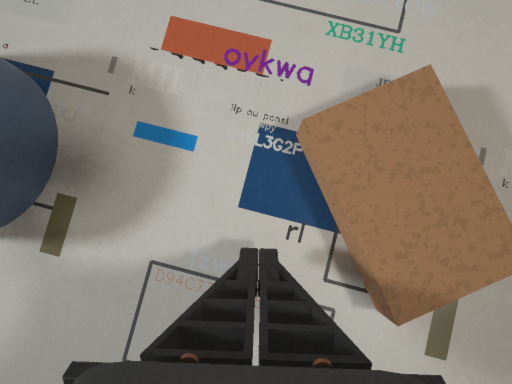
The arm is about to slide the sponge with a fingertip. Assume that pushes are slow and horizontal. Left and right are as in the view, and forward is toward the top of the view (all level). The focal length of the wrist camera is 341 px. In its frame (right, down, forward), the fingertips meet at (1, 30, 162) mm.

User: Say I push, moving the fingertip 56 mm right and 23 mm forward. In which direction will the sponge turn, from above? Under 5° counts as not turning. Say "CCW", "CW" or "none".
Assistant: none

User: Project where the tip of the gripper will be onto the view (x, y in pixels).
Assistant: (375, 206)

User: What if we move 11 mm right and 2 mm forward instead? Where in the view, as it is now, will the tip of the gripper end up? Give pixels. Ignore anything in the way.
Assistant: (281, 250)

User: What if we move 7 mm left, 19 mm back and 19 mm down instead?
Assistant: (245, 288)
